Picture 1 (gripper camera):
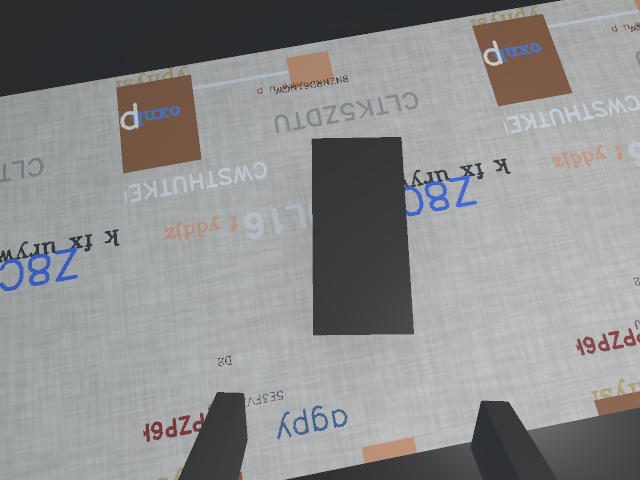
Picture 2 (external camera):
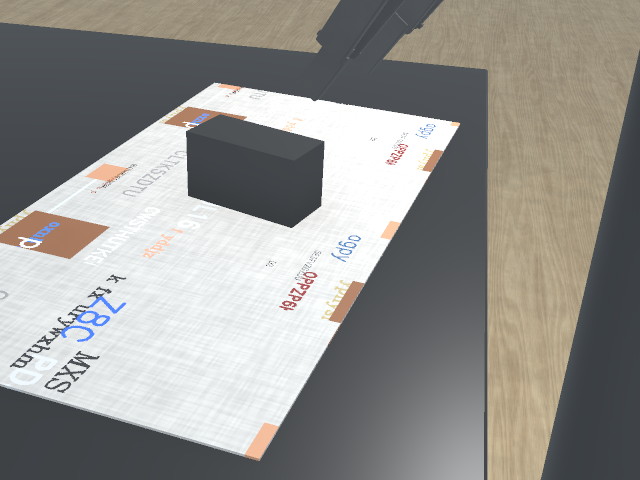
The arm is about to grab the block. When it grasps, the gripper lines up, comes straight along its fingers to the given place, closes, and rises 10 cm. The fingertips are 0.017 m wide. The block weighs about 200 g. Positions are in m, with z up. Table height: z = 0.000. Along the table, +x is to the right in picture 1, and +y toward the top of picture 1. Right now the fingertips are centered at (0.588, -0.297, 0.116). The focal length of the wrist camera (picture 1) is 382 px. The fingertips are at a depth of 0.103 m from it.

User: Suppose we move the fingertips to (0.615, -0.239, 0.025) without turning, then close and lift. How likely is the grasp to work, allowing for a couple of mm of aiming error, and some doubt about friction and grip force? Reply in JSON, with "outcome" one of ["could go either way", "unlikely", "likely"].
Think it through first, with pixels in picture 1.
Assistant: Open fingertips: (335, 261) and (452, 264)
Their height above the table: 0.025 m
Way in: a finger hits the block at (334, 318).
Answer: {"outcome": "unlikely"}
